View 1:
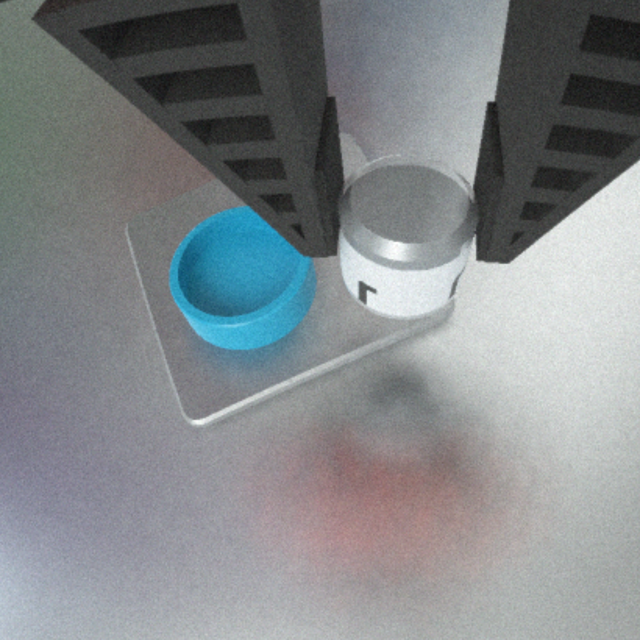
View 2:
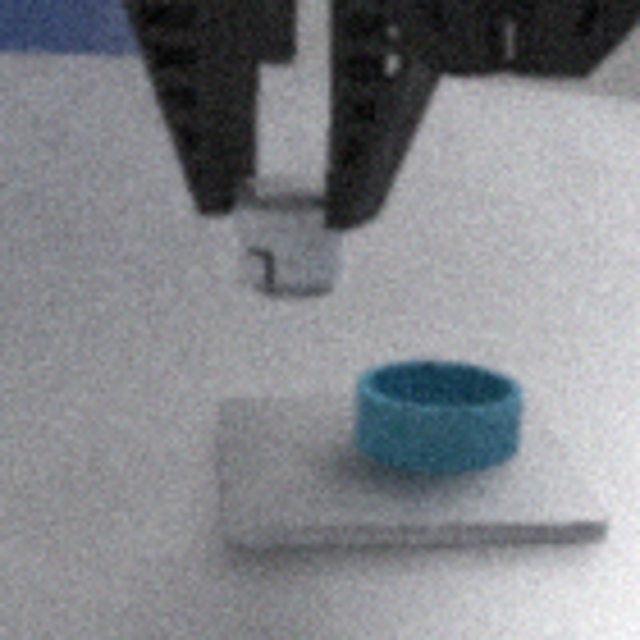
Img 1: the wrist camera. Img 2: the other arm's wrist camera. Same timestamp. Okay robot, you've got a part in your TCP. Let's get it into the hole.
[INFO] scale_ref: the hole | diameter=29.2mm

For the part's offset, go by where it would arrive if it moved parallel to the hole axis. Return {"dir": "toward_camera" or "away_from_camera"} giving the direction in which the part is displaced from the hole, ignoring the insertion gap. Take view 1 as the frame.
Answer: {"dir": "toward_camera"}
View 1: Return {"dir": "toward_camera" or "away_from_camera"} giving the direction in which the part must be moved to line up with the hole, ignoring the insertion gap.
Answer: {"dir": "away_from_camera"}
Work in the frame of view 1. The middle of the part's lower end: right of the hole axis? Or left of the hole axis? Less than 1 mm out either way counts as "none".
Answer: right
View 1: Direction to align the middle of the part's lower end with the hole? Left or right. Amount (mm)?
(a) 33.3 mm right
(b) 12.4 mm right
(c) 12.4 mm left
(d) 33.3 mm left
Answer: d
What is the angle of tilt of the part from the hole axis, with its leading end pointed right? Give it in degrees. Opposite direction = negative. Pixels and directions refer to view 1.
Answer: -3
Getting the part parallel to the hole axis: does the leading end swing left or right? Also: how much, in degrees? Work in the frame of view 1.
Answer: right, 3°
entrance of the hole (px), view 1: (237, 261)
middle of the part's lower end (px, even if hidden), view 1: (401, 272)
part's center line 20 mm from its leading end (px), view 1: (408, 209)
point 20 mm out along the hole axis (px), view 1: (215, 208)
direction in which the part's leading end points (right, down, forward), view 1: [-0.05, 0.27, 0.96]
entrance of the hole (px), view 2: (440, 384)
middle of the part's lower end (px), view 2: (292, 288)
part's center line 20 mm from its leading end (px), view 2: (290, 196)
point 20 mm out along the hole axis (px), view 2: (446, 287)
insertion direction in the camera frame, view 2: [-0.07, 0.92, 0.39]
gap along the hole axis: 12.4 mm
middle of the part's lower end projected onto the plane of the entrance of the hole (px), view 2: (290, 344)
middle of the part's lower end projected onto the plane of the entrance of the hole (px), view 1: (401, 303)
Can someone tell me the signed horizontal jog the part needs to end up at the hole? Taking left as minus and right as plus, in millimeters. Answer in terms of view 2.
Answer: +31.5 mm
